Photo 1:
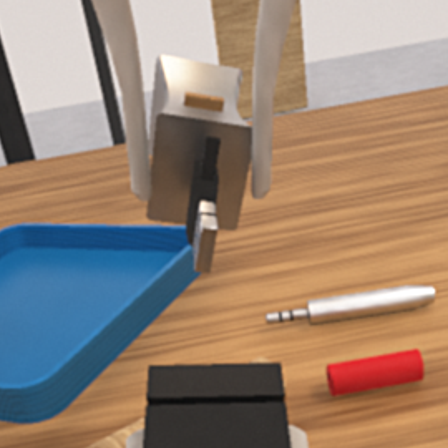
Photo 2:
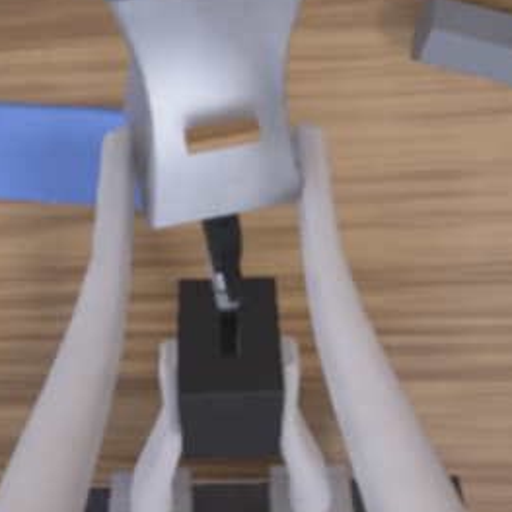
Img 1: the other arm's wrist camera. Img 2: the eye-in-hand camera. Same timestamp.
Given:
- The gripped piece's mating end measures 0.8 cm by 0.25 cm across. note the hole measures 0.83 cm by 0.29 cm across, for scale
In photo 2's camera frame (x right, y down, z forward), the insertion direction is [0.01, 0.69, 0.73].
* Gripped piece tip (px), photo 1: (206, 251)
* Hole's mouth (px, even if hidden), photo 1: (216, 424)
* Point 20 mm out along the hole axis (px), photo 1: (214, 334)
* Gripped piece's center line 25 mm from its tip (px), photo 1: (199, 176)
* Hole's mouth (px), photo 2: (228, 332)
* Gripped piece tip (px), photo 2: (222, 283)
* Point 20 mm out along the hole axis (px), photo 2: (227, 257)
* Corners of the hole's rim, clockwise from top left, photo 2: (219, 310), (236, 310), (238, 354), (220, 355)
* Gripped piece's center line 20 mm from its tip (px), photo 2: (213, 180)
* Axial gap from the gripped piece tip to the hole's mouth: 27.8 mm
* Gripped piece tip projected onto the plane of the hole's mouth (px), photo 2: (224, 388)
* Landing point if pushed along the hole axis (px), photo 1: (207, 368)

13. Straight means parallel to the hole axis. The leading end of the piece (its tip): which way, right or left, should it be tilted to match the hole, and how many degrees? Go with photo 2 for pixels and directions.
Left, 2°

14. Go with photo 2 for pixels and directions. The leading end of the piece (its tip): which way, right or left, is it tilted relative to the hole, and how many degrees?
Right, 2°

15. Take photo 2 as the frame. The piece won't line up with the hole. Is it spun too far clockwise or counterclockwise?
It's spun 10° too far counterclockwise.

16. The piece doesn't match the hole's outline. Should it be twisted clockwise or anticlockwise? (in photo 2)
clockwise

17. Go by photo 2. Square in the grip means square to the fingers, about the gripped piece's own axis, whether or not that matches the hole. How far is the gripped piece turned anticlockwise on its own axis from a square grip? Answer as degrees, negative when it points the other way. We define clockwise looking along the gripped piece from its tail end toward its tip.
+10

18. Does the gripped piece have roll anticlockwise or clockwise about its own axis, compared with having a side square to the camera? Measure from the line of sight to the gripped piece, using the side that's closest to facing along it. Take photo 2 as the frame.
Anticlockwise

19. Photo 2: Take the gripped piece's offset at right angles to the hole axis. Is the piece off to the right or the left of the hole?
It's off to the left.

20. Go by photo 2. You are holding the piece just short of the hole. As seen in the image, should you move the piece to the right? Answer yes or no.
Yes

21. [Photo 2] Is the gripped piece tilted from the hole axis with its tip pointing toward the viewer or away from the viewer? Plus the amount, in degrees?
1 degree toward

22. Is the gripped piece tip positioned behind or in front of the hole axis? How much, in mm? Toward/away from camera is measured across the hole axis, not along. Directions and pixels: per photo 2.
10.0 mm in front

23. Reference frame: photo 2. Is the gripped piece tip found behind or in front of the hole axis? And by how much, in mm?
10.0 mm in front

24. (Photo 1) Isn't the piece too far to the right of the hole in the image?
No

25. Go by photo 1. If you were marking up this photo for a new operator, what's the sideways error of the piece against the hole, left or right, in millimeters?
Left, 1.0 mm
